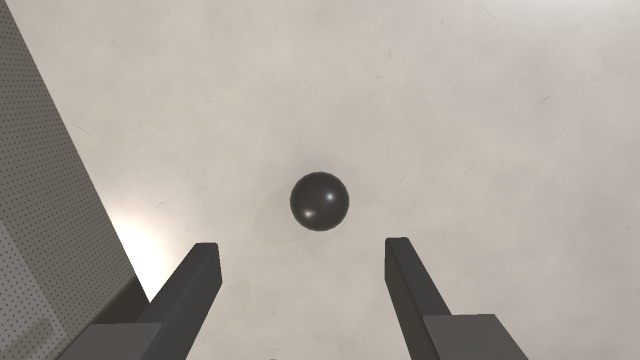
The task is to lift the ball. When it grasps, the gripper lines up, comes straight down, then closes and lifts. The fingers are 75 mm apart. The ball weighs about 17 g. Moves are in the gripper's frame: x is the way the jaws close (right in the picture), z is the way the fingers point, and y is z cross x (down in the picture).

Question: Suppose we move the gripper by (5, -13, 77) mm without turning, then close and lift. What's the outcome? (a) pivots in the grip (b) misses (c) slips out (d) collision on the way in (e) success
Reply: e

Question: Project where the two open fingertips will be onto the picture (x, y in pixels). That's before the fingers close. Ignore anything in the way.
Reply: (259, 186) and (371, 183)

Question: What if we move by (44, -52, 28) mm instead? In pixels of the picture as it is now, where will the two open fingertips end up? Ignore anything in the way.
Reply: (313, 138) and (464, 134)

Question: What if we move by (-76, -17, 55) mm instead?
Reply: (117, 195) and (241, 191)

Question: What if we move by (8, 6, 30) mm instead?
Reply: (251, 245) and (388, 241)

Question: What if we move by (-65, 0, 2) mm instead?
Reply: (82, 264) and (243, 260)
